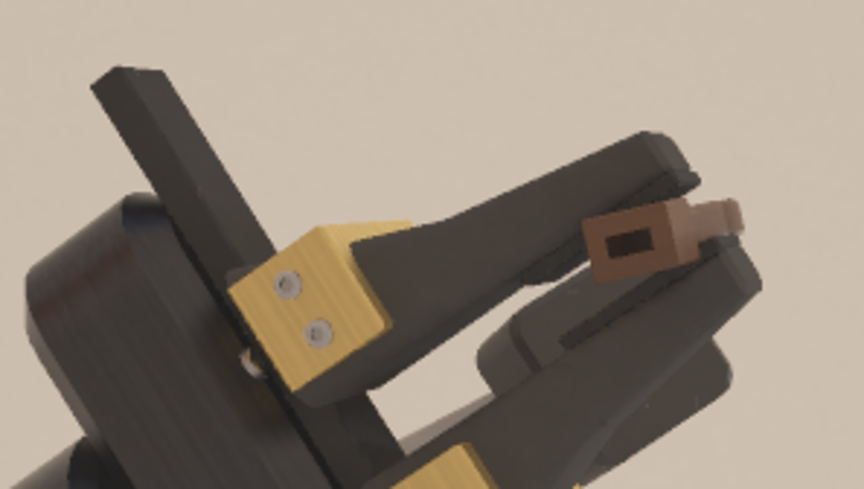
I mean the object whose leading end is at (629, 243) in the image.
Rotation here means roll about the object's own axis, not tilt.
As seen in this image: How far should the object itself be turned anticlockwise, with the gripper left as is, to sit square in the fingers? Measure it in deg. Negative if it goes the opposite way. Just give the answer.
21
